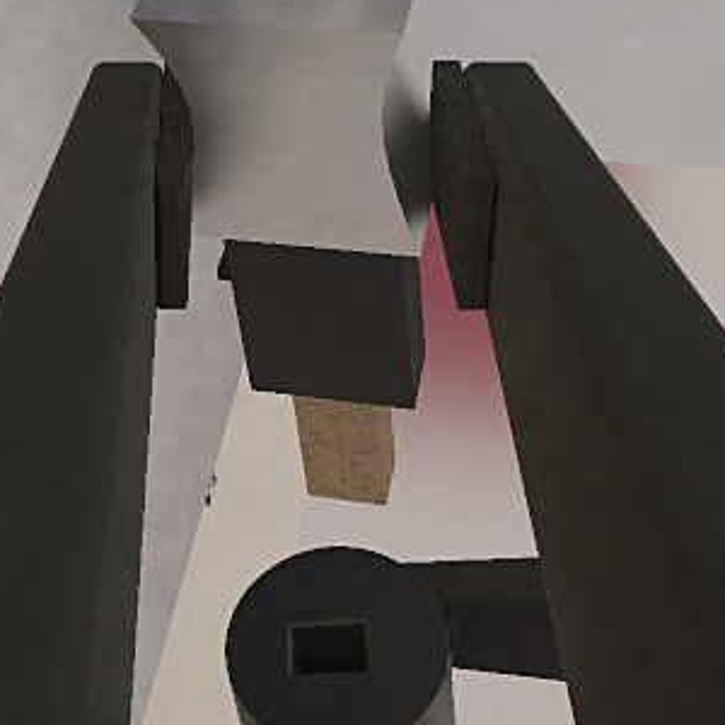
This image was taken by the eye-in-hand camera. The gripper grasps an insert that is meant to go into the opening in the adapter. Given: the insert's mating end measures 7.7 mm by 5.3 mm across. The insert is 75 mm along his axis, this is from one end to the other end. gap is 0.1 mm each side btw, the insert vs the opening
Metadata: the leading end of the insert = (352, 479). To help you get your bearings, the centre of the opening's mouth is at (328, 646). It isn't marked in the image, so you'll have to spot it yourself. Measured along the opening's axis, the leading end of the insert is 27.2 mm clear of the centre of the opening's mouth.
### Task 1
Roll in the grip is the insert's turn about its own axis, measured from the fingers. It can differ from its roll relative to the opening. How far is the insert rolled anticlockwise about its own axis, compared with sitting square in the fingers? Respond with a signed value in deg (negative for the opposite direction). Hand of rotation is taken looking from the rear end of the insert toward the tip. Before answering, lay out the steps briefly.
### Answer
Across its tip, its midline runs from (313, 473) to (391, 484)
Square in the fingers, that would run from (312, 481) to (391, 476)
So it's rolled about 14° clockwise
Answer: -14
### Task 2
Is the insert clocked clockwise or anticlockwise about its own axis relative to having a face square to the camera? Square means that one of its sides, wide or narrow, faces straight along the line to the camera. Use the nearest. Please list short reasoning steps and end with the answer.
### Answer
Across its tip, its midline runs from (313, 473) to (391, 484)
Square to the camera, that would run from (313, 483) to (391, 474)
So it's rolled about 17° clockwise
Answer: Clockwise
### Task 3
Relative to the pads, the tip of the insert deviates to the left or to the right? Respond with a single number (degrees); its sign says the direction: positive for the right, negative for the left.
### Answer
+7
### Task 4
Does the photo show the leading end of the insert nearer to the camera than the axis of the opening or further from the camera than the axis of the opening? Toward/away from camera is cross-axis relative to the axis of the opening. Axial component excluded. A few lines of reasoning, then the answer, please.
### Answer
Tip at (352, 479), opening at (328, 646)
Gap along the axis ≈ 27.2 mm
Pushed straight in, it lands at (372, 630)
Its miss has a component of 10.4 px further from the camera
Scale that way ≈ 8.47 px/mm
Offset = 10.4 / 8.47 = 1.2 mm
Answer: Further
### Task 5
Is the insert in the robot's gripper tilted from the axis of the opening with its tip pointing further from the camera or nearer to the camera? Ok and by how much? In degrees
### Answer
0 degrees
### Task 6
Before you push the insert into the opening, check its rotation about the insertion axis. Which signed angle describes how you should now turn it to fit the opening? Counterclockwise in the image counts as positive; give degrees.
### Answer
+14°
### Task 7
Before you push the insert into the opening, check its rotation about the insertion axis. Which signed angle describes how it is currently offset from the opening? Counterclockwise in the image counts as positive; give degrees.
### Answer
-14°
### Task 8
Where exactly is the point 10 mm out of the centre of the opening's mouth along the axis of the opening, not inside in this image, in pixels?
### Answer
(319, 595)
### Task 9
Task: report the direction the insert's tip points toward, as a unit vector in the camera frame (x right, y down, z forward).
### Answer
[0.14, 0.76, 0.64]
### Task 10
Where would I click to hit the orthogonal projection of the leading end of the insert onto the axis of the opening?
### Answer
(303, 496)
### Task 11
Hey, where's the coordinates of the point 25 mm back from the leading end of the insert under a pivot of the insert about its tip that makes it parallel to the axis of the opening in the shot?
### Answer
(329, 306)
